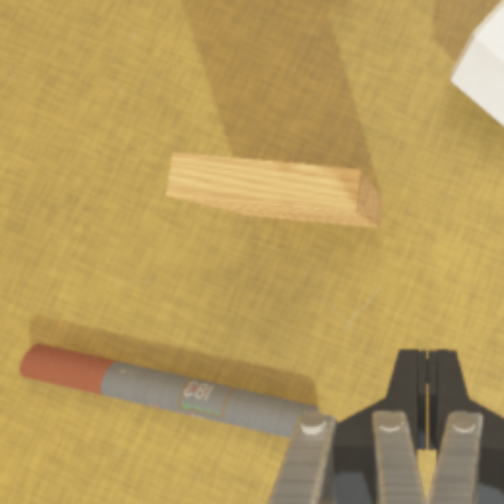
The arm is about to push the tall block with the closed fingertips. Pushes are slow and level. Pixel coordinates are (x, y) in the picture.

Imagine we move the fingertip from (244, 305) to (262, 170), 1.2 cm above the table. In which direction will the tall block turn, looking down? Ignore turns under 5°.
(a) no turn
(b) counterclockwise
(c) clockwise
c
